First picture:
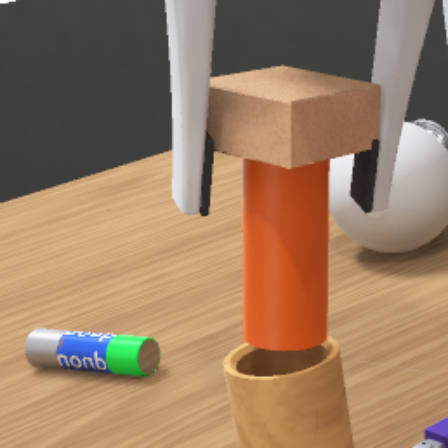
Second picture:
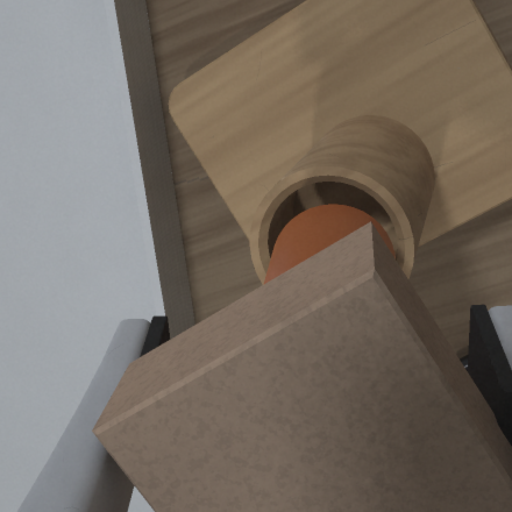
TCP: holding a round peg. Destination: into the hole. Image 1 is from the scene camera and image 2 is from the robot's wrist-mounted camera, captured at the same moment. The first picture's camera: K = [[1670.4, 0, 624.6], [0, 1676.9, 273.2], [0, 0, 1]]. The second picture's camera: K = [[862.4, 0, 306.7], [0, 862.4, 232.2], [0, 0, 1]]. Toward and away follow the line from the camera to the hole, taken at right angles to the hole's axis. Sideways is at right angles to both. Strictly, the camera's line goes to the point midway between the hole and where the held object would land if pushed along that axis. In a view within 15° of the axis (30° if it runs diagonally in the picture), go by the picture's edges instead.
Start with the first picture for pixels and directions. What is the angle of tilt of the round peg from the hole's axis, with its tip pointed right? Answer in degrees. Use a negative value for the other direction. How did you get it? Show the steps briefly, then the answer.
Tip at (285, 336)
50 mm back along its center line: (286, 151)
If it were straight, that would be at (256, 155)
The difference has a component of 30.1 px right
At about 3.99 px/mm, that's 30.1 / 3.99 = 7.5 mm
Its rear end leans asin(7.5 / 50) = 9° that way, so its tip points left
Final answer: -9
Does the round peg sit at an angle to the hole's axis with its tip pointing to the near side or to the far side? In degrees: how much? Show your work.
If it were straight, the round peg would be seen about 68° from end-on
It's seen about 70° from end-on
Its rear end leans 70 - 68 = 2° to the far side, so its tip points to the near side
Final answer: Near side, 2°
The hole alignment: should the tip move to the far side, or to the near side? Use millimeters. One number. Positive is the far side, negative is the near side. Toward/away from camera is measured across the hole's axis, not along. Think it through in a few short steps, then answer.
The first picture: tip at (285, 336), hole at (281, 354)
The second picture: tip at (333, 263), hole at (330, 248)
Let g be the gap along the axis, d the offset away from the first picture's camera, and s the offset to the right in the first picture
s ≈ 1.7 mm
In the first picture it looks 4.6 mm out along the axis: 0.92 g + 0.38 d = 4.6
In the second picture it looks 2.1 mm out along the axis: 0.36 g - 0.9 d - 0.26 s = 2.1
Solving: g = 5.3 mm, d = -0.7 mm
Final answer: 0.7
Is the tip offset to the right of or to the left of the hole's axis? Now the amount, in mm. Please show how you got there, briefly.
Tip at (285, 336), hole at (281, 354)
Gap along the axis ≈ 5.3 mm
Pushed straight in, it lands at (288, 354)
Its miss has a component of 6.7 px right
Scale that way ≈ 3.83 px/mm
Offset = 6.7 / 3.83 = 1.7 mm
Final answer: Right, 1.7 mm
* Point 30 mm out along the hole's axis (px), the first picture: (264, 249)
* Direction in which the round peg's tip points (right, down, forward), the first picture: [-0.06, 0.95, 0.29]
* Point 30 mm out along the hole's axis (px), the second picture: (294, 309)
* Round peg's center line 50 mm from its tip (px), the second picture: (324, 399)
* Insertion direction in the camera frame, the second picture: [0.21, -0.29, 0.93]
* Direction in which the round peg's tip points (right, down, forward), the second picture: [0.05, -0.30, 0.95]
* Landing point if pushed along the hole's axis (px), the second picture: (338, 254)
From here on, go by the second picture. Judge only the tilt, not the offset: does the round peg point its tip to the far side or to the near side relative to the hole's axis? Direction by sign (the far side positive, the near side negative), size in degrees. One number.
4
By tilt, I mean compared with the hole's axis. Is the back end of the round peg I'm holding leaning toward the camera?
Yes.
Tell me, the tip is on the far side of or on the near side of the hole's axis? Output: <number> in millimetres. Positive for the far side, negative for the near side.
0.3
